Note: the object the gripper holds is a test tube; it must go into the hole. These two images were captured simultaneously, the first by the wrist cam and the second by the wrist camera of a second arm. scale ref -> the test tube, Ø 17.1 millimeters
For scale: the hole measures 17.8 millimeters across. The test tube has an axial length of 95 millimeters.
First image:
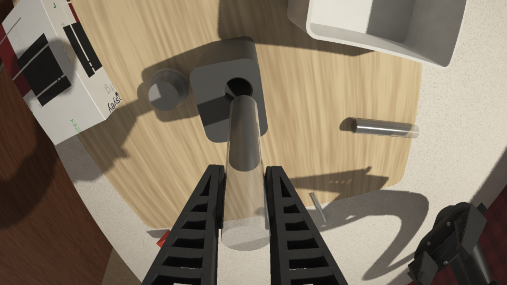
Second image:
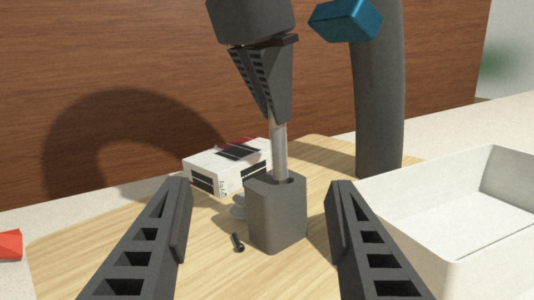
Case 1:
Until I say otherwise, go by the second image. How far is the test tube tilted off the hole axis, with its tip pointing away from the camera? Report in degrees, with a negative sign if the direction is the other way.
0

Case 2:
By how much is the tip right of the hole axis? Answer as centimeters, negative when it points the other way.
-0.50

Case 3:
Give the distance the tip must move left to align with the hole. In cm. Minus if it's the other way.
-0.50

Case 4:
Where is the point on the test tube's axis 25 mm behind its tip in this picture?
(279,155)

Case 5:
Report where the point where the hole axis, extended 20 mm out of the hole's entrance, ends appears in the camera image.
(284,162)

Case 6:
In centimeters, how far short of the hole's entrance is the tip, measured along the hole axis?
0.66 cm

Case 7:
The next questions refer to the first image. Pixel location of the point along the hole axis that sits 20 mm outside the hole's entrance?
(236,105)

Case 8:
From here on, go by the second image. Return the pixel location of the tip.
(280,177)

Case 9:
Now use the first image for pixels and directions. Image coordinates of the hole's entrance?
(237,91)

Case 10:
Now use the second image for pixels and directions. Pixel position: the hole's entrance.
(285,179)

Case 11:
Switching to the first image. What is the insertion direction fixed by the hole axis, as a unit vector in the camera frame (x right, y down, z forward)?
[-0.02, -0.60, 0.80]

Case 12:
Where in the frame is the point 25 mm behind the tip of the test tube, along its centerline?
(243,127)

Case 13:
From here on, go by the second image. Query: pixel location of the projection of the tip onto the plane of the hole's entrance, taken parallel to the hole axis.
(280,183)

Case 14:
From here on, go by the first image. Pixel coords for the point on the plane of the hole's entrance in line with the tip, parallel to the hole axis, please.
(243,101)

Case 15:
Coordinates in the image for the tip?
(243,106)

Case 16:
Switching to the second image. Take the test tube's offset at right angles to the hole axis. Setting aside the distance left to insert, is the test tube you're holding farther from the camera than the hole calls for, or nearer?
Nearer

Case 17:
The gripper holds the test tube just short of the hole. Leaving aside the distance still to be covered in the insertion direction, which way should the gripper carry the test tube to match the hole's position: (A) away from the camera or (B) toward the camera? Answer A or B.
A
